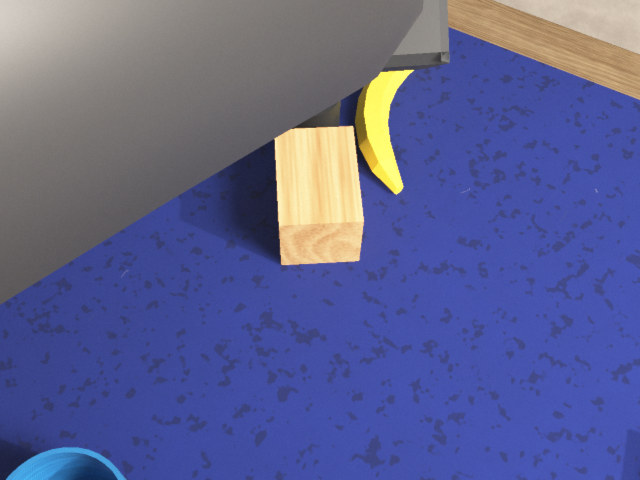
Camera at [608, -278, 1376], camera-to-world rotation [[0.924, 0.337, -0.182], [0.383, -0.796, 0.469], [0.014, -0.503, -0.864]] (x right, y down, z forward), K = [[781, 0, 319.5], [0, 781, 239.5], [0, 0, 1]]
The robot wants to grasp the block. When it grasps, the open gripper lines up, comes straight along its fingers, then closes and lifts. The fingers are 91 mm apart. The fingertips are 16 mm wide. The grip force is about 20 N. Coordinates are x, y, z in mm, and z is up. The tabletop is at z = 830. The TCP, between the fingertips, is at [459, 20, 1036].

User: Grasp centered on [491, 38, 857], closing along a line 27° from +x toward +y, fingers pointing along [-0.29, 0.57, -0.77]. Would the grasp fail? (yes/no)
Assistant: no
